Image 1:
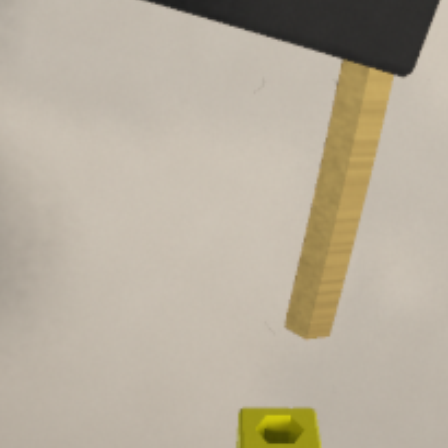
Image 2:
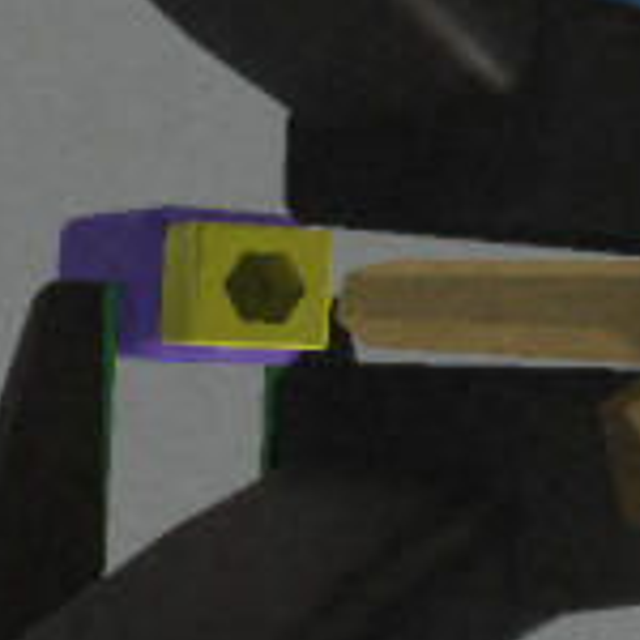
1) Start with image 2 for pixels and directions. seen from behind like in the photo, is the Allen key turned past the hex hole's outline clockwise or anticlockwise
anticlockwise
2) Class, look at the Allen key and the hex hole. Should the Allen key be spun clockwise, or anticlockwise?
clockwise
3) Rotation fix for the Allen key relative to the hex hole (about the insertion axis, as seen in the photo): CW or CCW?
CW
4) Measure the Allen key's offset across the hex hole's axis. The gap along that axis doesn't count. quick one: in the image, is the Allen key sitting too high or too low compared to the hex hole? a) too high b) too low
b
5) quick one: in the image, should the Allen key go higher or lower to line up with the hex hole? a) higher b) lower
a
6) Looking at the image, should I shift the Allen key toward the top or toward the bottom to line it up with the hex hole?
Shift it toward the top of the image.
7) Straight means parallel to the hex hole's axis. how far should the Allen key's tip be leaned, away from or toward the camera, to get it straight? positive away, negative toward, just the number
+7°
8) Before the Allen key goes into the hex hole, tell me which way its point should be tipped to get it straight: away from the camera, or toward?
Away
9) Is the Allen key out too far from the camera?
Yes
